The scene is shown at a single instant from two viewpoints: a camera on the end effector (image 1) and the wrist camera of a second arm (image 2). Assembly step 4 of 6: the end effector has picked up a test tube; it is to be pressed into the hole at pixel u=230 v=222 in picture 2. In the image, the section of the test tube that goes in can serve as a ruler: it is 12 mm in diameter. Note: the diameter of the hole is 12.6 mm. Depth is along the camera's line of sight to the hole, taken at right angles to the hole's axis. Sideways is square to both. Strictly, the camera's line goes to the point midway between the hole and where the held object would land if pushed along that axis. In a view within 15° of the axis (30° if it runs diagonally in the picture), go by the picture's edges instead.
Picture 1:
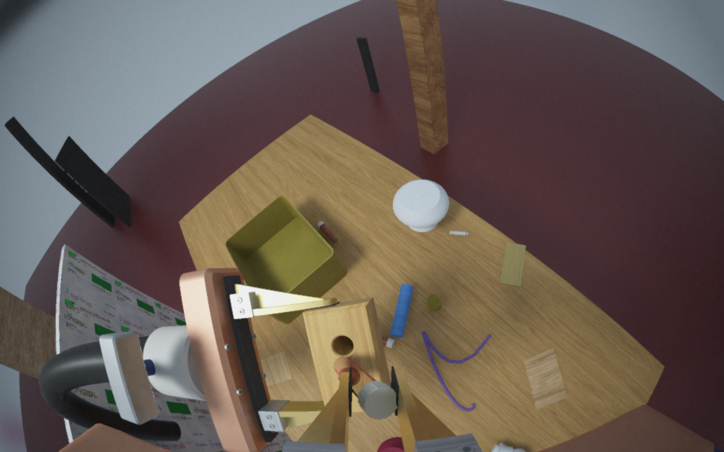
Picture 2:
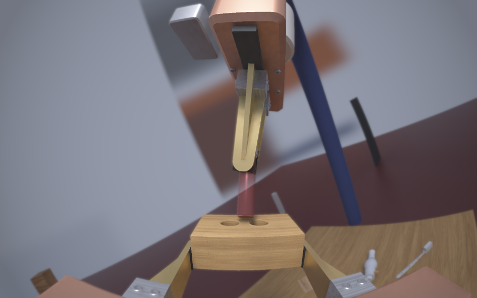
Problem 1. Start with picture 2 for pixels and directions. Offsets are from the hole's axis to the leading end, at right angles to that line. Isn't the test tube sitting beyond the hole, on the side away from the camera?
No

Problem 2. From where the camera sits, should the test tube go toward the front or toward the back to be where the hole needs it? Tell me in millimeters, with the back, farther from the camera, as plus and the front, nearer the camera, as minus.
+1.1 mm

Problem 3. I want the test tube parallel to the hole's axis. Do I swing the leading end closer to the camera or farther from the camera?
farther

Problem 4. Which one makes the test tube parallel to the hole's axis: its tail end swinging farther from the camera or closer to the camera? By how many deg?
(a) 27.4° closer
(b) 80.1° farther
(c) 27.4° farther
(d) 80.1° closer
a

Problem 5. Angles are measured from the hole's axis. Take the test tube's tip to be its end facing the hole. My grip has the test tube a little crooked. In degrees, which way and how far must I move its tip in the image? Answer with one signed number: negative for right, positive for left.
-3.3°

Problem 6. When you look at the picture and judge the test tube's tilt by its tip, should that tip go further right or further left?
The tip should go further right.
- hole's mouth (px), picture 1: (342, 346)
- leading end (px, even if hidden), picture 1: (343, 365)
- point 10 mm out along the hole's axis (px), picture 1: (339, 350)
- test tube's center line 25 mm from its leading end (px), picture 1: (357, 379)
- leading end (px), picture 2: (245, 217)
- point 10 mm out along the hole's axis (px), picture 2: (229, 209)
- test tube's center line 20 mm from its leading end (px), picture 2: (246, 189)
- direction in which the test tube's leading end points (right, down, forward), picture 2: [-0.05, 0.87, -0.49]
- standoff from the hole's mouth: 4.4 mm
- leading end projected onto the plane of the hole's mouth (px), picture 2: (245, 223)
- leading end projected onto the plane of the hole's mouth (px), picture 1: (344, 363)

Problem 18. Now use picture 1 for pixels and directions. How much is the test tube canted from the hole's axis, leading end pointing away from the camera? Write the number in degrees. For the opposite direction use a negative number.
17.4

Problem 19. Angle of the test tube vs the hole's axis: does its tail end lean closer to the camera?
yes

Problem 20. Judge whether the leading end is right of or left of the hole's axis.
right

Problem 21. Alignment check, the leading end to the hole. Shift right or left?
left
